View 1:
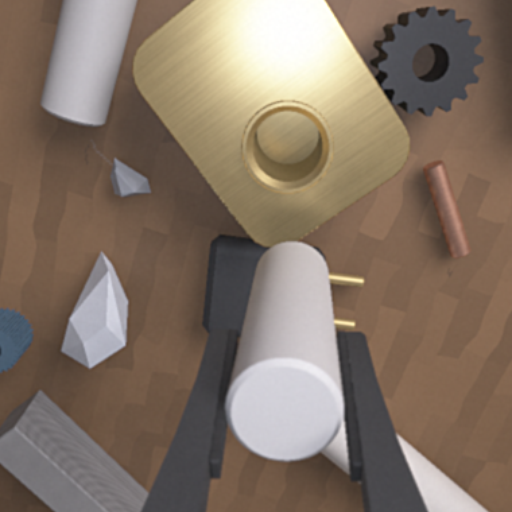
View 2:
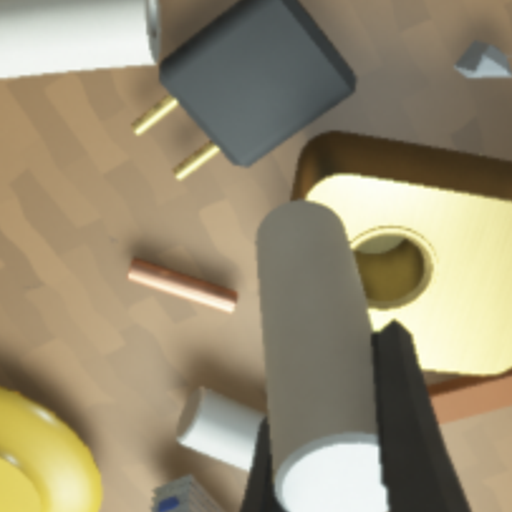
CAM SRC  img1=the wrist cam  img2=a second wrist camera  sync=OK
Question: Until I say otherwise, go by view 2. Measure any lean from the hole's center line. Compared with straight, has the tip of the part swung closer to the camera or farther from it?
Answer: closer
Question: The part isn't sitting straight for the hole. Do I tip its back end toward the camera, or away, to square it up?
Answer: Toward
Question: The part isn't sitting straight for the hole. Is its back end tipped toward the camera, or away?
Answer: Away
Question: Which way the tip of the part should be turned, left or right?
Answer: It should be turned to the right.
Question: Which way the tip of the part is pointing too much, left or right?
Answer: It points too much to the left.
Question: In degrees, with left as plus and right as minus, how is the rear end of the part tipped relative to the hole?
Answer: -2°
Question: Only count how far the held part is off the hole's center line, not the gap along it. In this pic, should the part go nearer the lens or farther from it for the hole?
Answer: Farther
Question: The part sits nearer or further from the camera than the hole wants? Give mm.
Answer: Nearer, 28.1 mm.
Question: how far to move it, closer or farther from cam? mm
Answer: farther, 28.1 mm
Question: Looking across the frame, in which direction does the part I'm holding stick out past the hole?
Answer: To the left.
